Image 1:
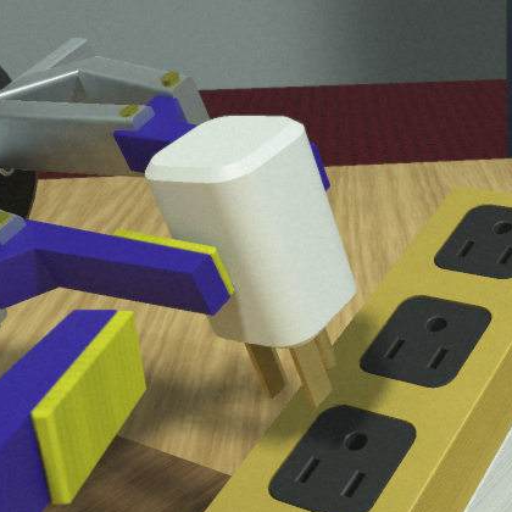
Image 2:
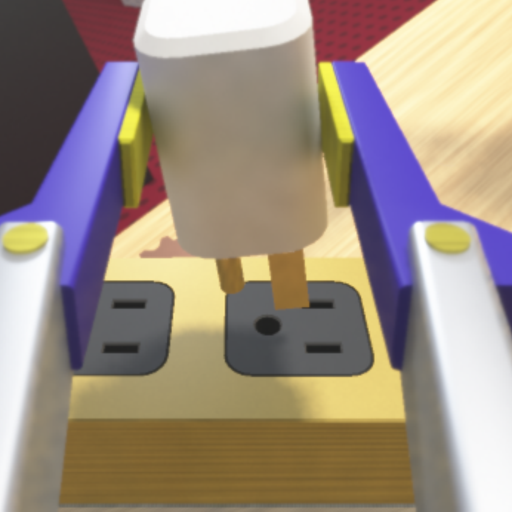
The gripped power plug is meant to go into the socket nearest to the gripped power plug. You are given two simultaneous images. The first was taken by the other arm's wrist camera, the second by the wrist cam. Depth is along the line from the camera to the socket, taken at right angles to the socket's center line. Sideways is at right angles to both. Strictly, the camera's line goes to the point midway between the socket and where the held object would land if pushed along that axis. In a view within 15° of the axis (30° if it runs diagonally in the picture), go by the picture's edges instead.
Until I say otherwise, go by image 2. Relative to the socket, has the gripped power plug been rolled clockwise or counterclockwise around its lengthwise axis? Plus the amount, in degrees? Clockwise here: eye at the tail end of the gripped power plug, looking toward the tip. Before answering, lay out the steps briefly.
Across its tip, its midline runs from (220, 287) to (305, 279)
Matched to the socket, that would run from (220, 287) to (305, 279)
So it's rolled about 0°
=> 0°

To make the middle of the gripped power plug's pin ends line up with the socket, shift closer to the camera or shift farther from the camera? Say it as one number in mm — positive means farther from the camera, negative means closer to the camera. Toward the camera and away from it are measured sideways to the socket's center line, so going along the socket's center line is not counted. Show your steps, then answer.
Image 2: tip at (263, 283), socket at (295, 324)
Image 1: tip at (313, 381), socket at (342, 459)
Let g be the gap along the axis, d the offset away from image 2's camera, and s the offset to the right in image 2
s ≈ -6.8 mm
In image 2 it looks 7.0 mm out along the axis: 0.73 g + 0.68 d + 0.02 s = 7.0
In image 1 it looks 18.9 mm out along the axis: 0.68 g - 0.59 d - 0.43 s = 18.9
Solving: g = 16.9 mm, d = -7.6 mm
=> 7.6

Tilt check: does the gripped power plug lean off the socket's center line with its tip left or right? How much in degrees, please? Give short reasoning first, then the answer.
Tip at (263, 283)
50 mm back along its center line: (229, 54)
If it were straight, that would be at (267, 40)
The difference has a component of 36.3 px left
At about 6.2 px/mm, that's 36.3 / 6.2 = 5.9 mm
Its tail end leans asin(5.9 / 50) = 7° that way, so its tip points right
=> 7° right

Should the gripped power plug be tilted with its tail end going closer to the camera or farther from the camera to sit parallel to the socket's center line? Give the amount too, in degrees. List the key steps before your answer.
If it were straight, the gripped power plug would be seen about 50° from end-on
It's seen about 45° from end-on
Its tail end leans 50 - 45 = 5° closer to the camera, so its tip points farther from the camera
=> 5° farther
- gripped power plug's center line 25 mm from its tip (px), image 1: (278, 289)
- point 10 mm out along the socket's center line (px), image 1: (330, 431)
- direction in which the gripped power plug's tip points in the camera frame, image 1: [0.21, 0.81, 0.55]
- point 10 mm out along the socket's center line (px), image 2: (297, 286)
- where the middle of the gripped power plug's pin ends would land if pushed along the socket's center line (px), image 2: (261, 350)
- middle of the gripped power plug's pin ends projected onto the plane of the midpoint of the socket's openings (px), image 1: (334, 429)

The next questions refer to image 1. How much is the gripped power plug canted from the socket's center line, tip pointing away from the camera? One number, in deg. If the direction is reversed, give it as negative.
-9

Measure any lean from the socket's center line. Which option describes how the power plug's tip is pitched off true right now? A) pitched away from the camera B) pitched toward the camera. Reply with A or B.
B
